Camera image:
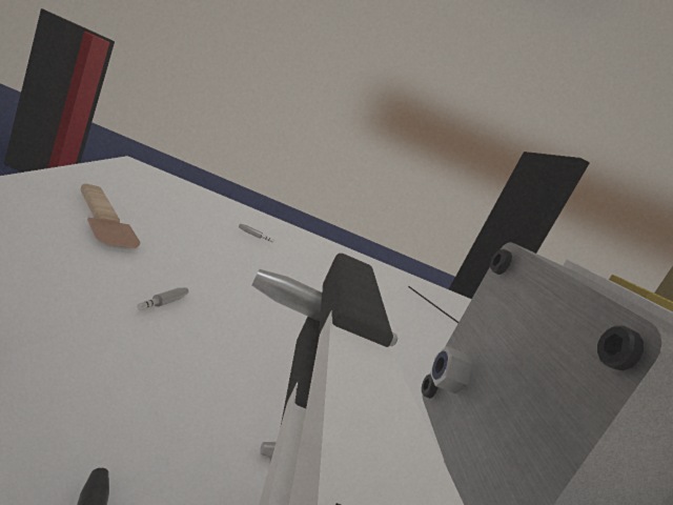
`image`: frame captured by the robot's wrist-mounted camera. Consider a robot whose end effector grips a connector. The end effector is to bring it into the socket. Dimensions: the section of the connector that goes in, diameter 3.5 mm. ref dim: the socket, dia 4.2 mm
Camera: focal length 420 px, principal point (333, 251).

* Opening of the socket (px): (439, 365)
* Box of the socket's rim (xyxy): [435, 357, 444, 373]
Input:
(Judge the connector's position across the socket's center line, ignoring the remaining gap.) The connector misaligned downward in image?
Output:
No
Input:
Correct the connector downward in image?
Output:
Yes
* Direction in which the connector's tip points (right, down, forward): [0.89, 0.43, 0.13]
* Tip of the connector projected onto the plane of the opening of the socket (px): (436, 357)
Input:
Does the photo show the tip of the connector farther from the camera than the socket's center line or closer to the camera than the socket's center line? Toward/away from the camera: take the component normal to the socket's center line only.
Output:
Farther
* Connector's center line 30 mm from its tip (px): (289, 292)
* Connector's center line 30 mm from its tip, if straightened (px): (287, 296)
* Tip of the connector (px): (395, 341)
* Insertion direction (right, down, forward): [0.91, 0.39, 0.11]
